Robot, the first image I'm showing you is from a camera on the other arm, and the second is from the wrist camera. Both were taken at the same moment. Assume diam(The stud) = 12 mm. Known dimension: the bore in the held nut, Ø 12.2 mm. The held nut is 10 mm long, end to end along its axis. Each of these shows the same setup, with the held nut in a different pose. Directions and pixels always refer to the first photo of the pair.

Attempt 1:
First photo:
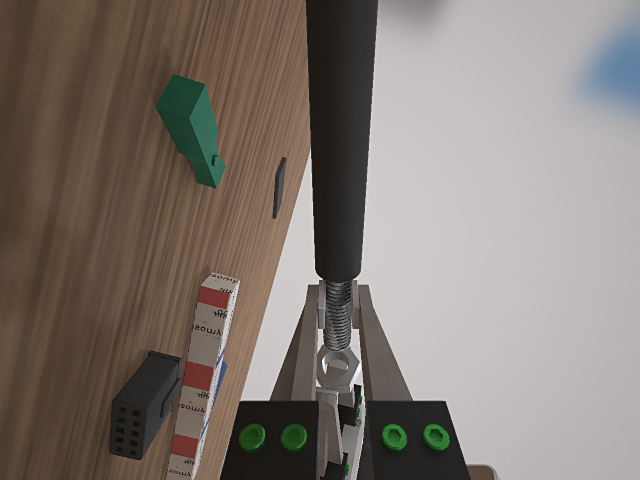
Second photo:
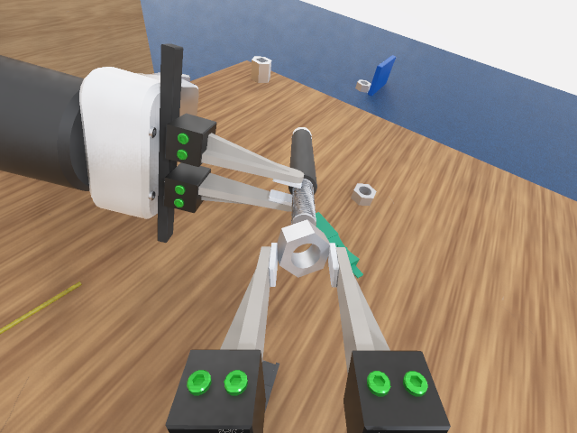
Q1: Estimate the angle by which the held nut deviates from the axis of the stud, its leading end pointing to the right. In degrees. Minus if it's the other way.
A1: -4
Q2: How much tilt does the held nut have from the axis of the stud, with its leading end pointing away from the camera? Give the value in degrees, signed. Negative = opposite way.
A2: -14

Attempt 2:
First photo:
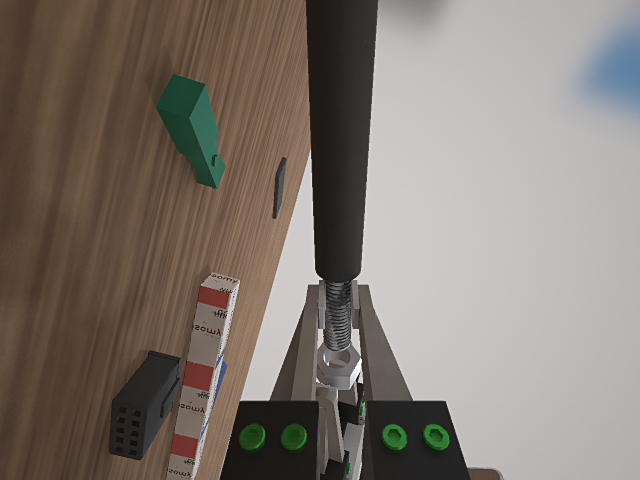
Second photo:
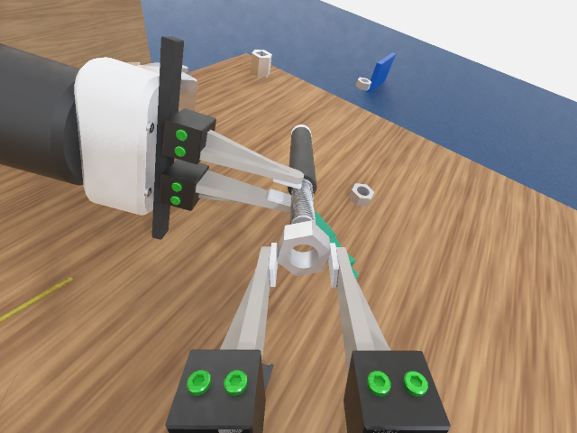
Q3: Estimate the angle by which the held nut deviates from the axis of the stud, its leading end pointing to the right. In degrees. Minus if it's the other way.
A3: 0
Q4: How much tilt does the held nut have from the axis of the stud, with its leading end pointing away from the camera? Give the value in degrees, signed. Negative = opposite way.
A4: 0

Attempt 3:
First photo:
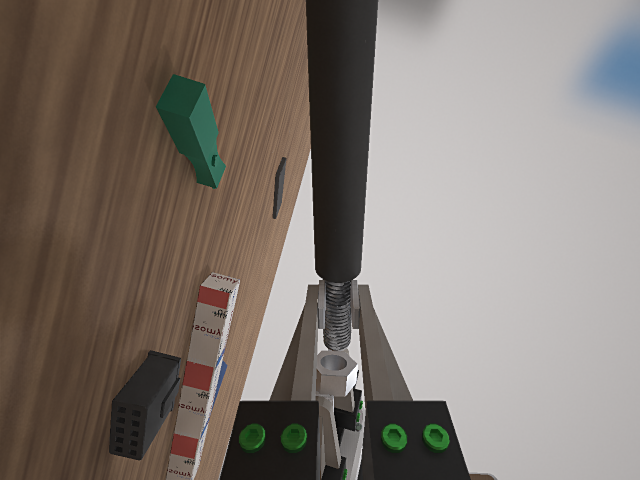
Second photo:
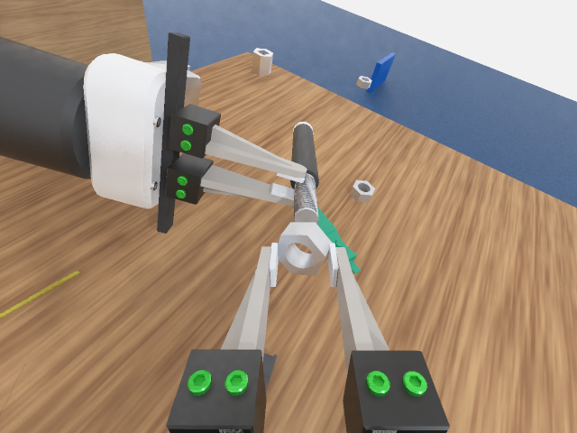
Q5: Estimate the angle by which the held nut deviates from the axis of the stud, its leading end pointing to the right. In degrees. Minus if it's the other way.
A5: 4
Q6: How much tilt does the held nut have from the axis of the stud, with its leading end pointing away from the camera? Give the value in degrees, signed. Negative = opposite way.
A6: 20

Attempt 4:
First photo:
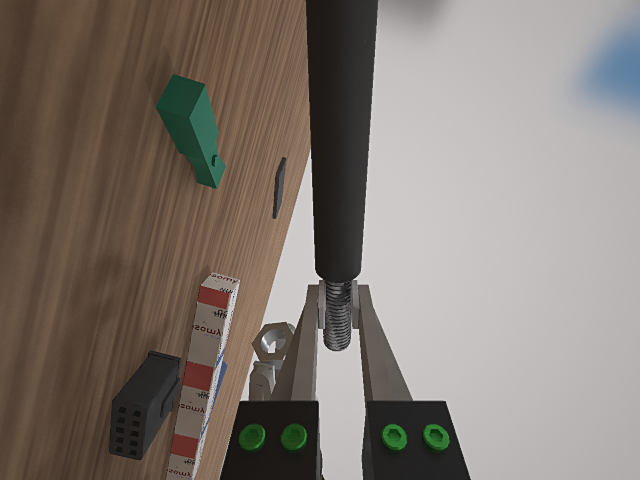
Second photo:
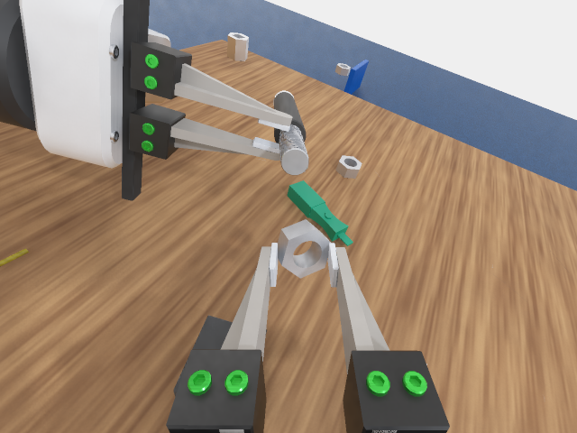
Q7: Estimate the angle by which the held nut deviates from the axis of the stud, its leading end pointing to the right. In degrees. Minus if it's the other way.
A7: -12
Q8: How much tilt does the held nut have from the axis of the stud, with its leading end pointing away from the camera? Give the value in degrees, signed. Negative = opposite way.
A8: -12

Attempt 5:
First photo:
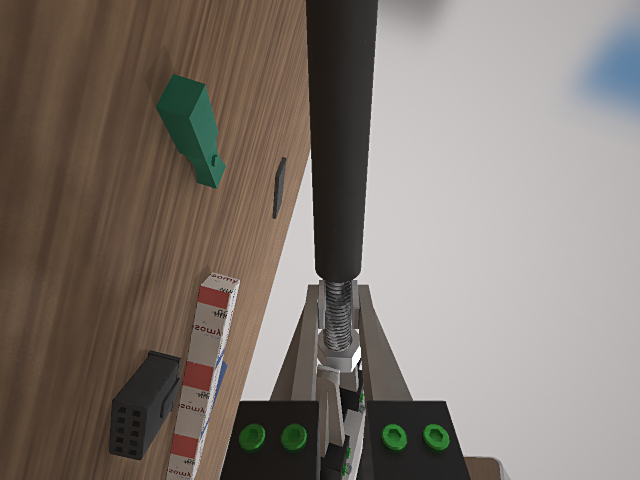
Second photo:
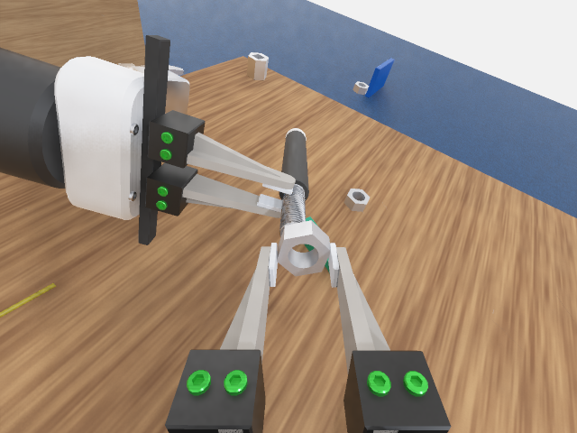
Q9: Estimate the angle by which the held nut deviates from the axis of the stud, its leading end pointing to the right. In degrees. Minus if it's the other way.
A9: -1
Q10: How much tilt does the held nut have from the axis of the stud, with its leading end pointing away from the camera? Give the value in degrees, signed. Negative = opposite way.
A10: 0

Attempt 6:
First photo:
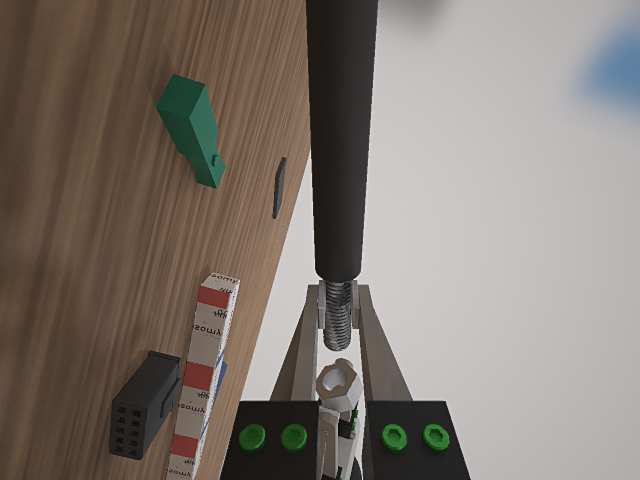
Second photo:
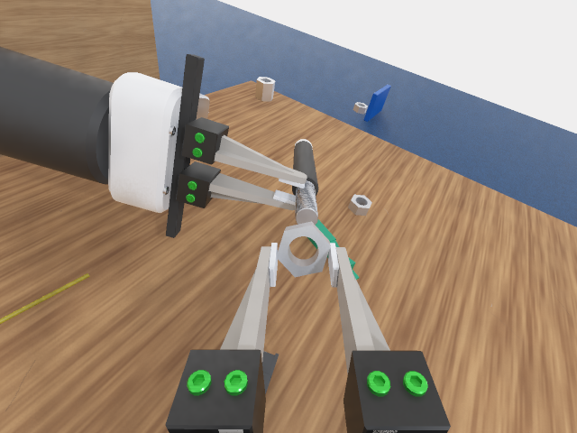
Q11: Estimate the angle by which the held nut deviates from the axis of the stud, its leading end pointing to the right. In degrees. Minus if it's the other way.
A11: -19
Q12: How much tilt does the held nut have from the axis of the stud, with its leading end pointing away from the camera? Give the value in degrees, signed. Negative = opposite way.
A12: 8
